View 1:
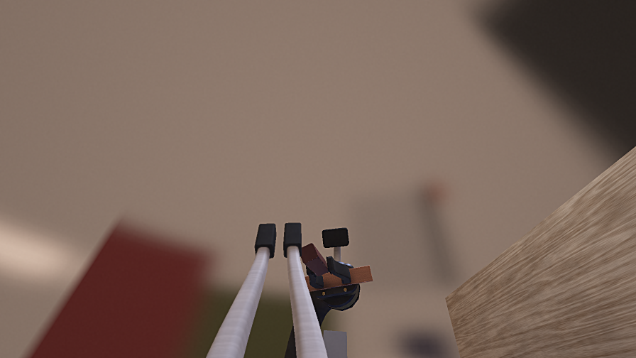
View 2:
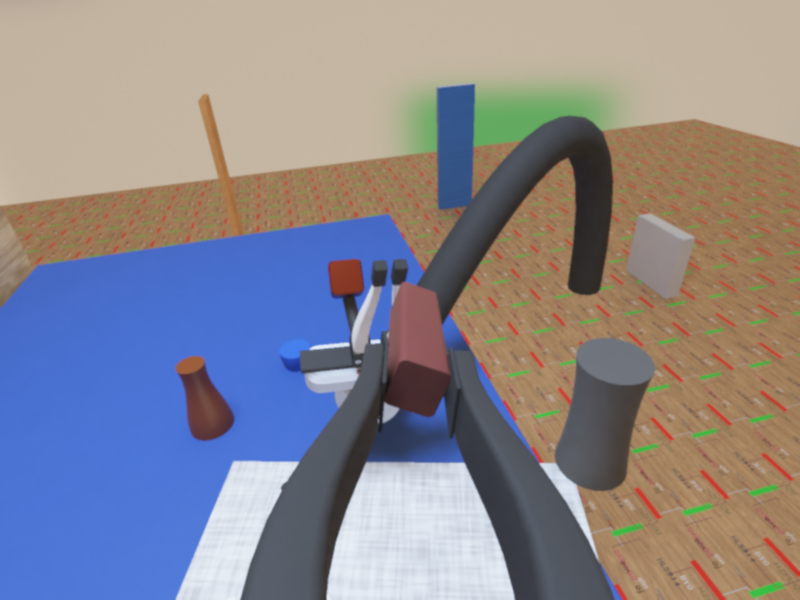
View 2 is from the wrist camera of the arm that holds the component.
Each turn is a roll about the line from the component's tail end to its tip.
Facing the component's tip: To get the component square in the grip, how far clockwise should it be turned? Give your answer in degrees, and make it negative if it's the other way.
15.5

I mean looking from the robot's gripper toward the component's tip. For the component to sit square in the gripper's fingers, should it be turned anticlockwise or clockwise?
Anticlockwise

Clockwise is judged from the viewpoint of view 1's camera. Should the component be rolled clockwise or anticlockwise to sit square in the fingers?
Clockwise
